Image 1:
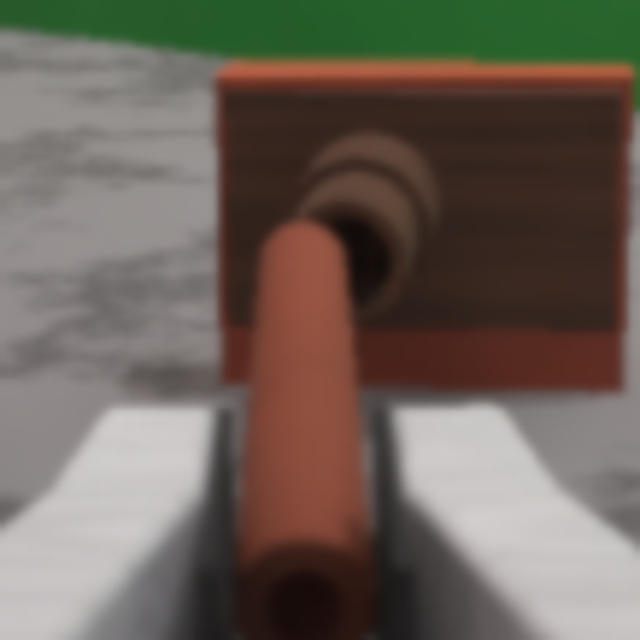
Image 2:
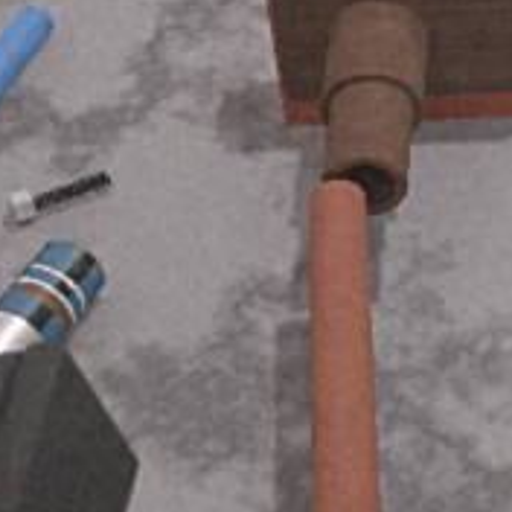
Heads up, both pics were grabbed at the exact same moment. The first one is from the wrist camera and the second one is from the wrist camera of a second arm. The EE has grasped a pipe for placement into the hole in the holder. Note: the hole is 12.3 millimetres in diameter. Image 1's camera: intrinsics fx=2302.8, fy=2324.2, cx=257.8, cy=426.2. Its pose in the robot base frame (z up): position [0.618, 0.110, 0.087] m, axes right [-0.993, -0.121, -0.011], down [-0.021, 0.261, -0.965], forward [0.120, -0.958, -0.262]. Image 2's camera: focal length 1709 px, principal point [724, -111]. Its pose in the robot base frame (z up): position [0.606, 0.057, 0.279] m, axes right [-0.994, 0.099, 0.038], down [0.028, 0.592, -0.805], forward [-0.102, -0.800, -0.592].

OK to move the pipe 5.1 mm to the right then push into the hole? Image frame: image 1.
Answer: No. Tilt the pipe's back end 6° to the left, pivoting on its leading end. Then make that move, and push it straight in.
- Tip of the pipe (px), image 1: [302, 264]
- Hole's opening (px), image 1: [343, 263]
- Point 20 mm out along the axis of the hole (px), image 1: [329, 295]
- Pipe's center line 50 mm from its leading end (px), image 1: [302, 354]
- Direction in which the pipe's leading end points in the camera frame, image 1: [0.02, -0.26, 0.97]
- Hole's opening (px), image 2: [364, 188]
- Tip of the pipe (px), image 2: [336, 200]
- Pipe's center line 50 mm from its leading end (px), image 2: [343, 411]
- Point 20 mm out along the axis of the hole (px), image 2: [357, 265]
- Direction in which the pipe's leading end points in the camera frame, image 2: [-0.20, -0.58, 0.79]
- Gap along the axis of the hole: 3.5 mm
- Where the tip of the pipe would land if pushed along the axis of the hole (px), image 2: [338, 187]
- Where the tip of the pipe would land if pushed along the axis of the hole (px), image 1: [304, 259]
